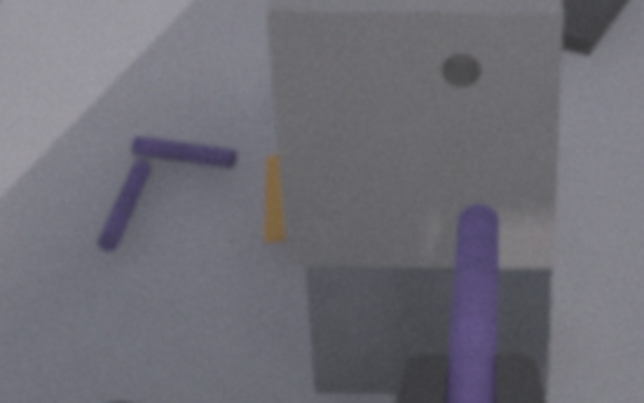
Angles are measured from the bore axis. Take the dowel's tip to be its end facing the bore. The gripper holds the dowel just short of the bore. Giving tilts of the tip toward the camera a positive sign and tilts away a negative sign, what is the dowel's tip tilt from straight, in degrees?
+3°

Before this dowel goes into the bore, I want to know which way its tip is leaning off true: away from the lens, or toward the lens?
Toward the lens

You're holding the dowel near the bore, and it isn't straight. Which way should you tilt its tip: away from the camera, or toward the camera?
away

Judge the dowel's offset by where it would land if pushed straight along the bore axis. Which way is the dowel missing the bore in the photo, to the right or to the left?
It's missing it to the right.

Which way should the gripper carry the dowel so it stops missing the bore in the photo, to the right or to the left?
It should carry it to the left.

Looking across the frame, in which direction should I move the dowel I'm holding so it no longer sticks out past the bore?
To the left.
